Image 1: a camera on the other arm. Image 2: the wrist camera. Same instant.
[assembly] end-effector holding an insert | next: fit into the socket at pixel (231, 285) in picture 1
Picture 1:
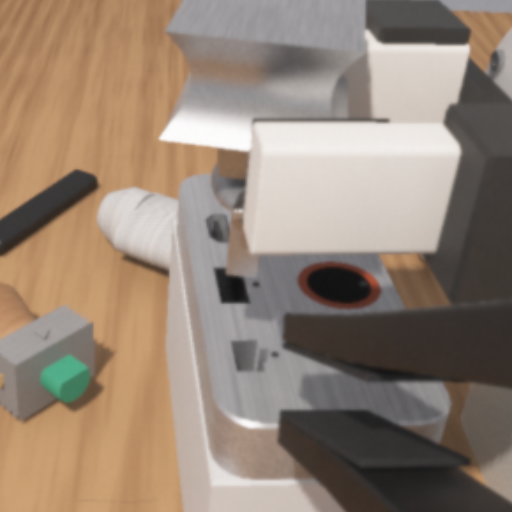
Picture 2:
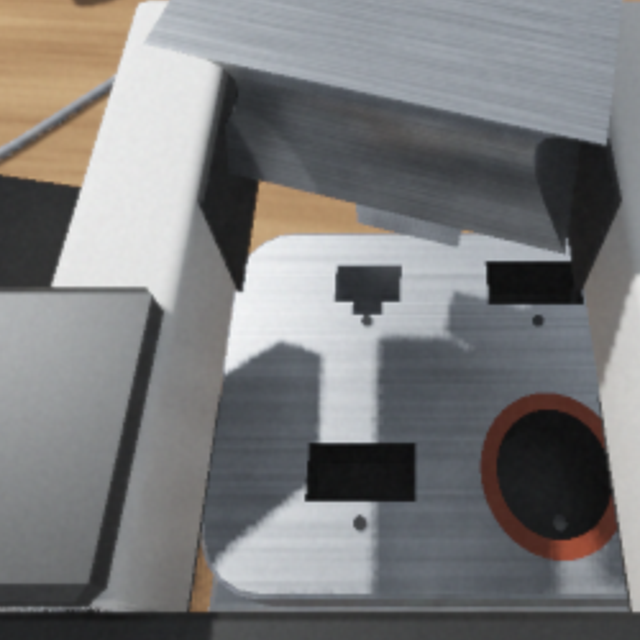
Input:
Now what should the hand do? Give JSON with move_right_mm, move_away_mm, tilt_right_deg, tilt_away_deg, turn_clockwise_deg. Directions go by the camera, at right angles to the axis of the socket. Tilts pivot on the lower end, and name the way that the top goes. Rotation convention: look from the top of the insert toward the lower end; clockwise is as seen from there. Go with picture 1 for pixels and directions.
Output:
{"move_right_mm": -2.6, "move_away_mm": 21.8, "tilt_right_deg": 0, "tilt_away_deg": 0, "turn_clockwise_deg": -15}

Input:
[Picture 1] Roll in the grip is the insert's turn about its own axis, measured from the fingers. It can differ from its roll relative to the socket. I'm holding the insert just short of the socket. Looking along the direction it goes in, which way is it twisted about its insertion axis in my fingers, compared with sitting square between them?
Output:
Clockwise

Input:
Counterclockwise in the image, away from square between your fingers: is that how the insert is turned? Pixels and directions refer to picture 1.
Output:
No

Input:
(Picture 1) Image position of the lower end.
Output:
[244, 258]

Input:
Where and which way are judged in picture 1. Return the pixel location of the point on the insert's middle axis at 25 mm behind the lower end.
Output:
[255, 163]

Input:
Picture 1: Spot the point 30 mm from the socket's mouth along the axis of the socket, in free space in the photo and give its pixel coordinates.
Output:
[241, 188]

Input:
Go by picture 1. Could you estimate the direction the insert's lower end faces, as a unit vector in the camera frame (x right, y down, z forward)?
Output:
[-0.04, 0.83, 0.56]

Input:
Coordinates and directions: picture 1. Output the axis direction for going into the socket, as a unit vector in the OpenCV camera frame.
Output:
[-0.04, 0.83, 0.56]

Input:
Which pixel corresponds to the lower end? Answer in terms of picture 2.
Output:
[413, 216]

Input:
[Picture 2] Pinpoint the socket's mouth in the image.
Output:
[533, 282]

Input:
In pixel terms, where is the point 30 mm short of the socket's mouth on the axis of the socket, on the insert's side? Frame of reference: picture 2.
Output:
[558, 206]

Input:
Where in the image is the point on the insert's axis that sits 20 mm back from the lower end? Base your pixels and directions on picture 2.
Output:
[413, 151]

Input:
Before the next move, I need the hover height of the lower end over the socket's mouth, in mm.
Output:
23.2

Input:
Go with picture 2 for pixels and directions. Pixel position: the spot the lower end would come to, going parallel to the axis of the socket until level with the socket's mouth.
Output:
[412, 273]

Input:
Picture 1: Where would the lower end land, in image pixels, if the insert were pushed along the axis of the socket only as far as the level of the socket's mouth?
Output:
[236, 335]
